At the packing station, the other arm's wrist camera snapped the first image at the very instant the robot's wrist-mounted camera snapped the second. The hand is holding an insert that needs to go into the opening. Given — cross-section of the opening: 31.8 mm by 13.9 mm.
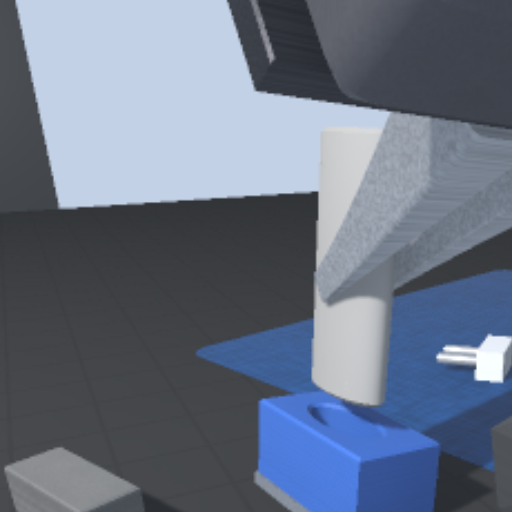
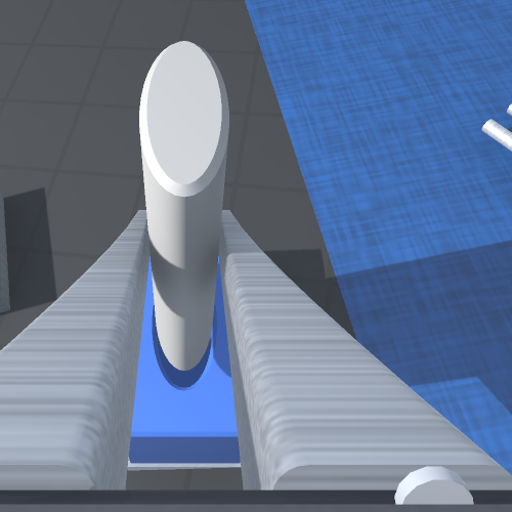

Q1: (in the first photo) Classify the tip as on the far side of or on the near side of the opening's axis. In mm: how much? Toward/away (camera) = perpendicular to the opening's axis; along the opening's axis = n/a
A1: 0.1 mm to the far side
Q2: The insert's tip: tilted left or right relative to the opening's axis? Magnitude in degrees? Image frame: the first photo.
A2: 0°
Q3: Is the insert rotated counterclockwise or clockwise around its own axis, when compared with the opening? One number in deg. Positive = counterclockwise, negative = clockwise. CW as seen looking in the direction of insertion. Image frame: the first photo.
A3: 0
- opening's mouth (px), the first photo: (345, 419)
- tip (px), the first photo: (346, 392)
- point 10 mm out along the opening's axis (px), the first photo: (347, 386)
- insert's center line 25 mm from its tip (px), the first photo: (351, 305)
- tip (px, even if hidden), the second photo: (184, 305)
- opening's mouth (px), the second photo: (184, 320)
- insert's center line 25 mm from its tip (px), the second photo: (184, 252)
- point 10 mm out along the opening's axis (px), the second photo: (184, 302)
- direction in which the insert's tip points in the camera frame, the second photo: [0.00, 0.63, 0.78]
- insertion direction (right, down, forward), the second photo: [0.00, 0.63, 0.78]
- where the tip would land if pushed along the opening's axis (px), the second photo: (184, 320)
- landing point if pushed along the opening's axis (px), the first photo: (345, 419)
